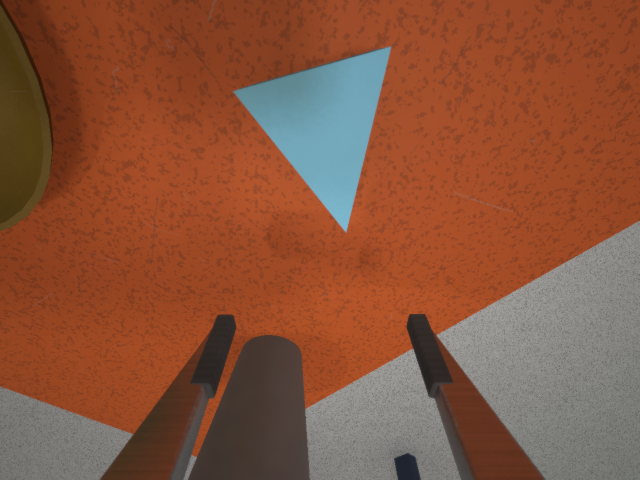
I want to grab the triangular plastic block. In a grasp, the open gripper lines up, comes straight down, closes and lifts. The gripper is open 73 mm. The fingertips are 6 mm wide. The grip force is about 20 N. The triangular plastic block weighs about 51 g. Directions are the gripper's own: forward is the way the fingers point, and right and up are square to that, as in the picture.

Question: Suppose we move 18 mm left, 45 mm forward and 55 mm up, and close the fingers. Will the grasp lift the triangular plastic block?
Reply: Yes.
